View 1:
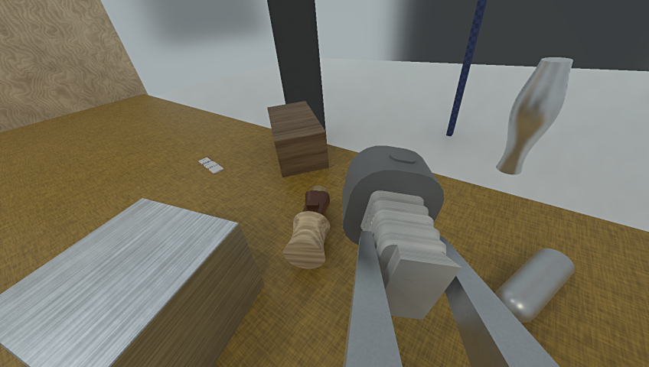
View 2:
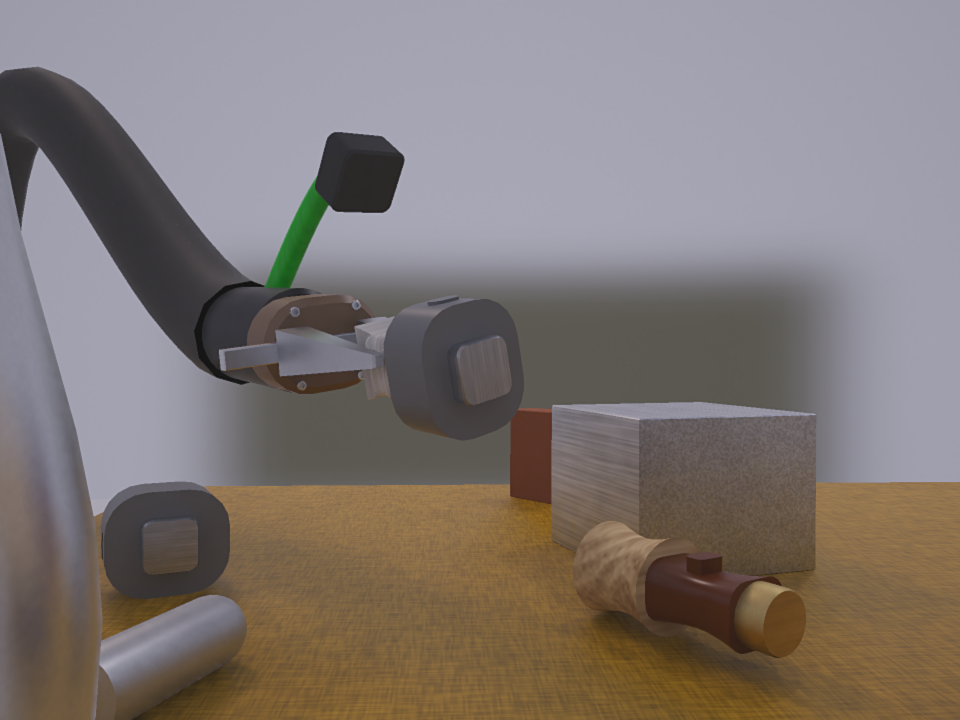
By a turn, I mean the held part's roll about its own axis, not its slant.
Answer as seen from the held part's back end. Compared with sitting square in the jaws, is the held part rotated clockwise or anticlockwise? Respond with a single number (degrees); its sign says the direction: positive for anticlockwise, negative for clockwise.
-6

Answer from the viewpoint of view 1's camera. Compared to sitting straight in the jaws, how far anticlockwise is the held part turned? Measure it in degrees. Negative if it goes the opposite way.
-6

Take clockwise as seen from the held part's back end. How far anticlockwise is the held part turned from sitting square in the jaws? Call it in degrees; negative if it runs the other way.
-6

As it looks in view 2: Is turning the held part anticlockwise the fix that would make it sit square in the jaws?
no
